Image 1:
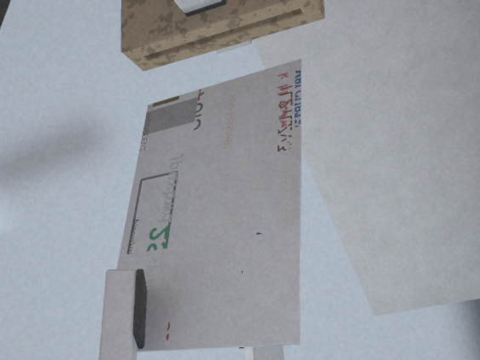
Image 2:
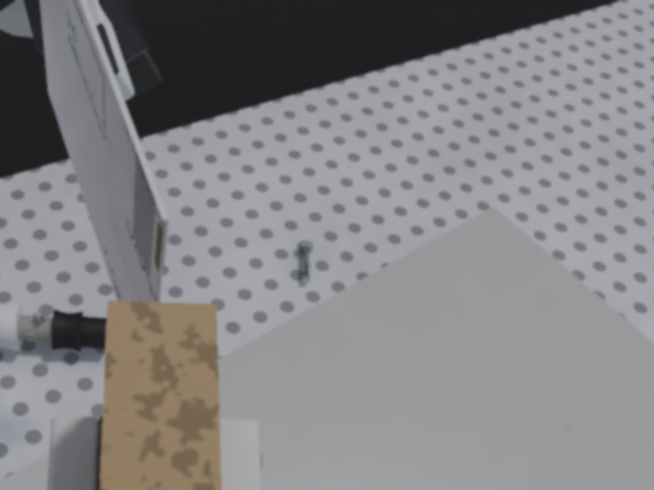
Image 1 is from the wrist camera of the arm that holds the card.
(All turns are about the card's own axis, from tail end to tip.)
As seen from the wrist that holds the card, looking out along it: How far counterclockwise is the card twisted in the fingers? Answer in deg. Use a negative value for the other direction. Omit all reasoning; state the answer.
30.0

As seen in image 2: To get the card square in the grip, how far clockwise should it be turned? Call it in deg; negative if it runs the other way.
-30.0
